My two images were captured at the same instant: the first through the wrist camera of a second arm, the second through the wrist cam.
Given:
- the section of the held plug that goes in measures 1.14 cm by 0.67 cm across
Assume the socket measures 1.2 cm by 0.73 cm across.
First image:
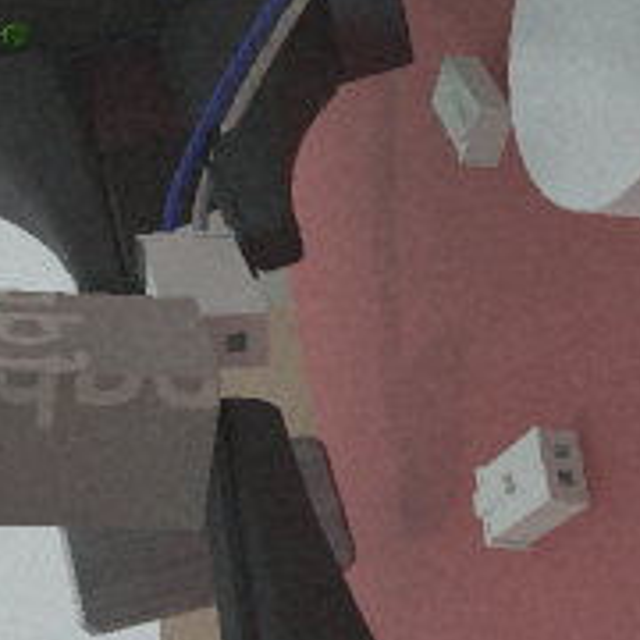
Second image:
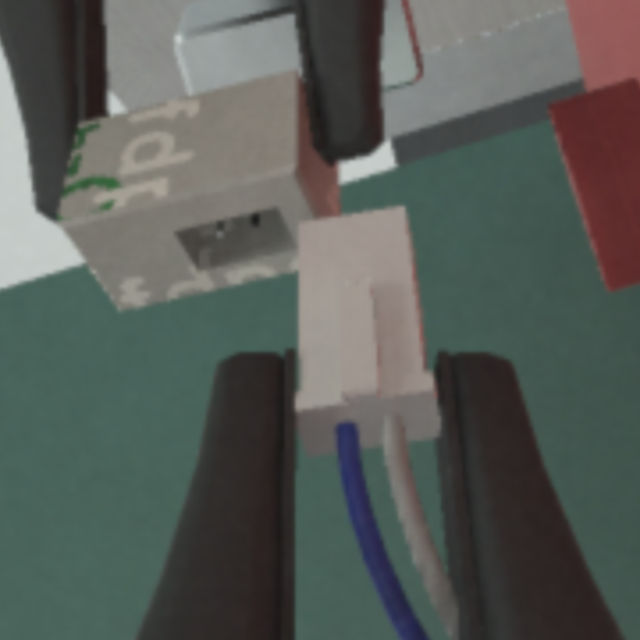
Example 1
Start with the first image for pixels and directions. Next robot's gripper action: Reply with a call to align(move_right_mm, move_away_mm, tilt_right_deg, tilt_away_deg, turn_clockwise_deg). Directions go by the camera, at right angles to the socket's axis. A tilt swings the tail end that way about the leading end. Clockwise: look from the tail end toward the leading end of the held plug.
align(-13.1, -3.5, -1, -3, -7)
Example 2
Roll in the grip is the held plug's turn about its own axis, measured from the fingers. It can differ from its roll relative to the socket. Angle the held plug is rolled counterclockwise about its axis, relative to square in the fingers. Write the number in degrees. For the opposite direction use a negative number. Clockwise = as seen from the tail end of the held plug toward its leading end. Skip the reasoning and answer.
+13
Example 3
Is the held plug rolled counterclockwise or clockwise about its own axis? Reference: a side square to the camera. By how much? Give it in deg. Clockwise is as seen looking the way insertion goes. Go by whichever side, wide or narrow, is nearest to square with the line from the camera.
Counterclockwise, 16 deg
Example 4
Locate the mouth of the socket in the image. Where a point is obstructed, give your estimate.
x=93, y=357
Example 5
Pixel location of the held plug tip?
x=216, y=344
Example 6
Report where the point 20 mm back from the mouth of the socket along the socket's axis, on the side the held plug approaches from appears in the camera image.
x=81, y=271
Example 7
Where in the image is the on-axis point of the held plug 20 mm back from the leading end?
x=191, y=269
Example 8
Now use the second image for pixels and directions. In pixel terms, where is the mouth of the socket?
x=236, y=240
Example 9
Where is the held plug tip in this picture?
x=356, y=234
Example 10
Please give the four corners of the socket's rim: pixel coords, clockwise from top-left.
x=173, y=231, x=277, y=206, x=298, y=248, x=198, y=271
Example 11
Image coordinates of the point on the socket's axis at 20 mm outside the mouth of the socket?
x=227, y=399
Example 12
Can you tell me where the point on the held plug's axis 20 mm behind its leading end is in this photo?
x=366, y=390
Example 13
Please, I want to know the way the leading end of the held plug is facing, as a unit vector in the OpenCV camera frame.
[-0.07, -0.59, 0.81]
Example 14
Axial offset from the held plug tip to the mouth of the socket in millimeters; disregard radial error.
2.4 mm
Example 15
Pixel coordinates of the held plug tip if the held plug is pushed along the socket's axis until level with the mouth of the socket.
x=355, y=217
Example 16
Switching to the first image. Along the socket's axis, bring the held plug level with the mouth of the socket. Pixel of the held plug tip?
x=220, y=355
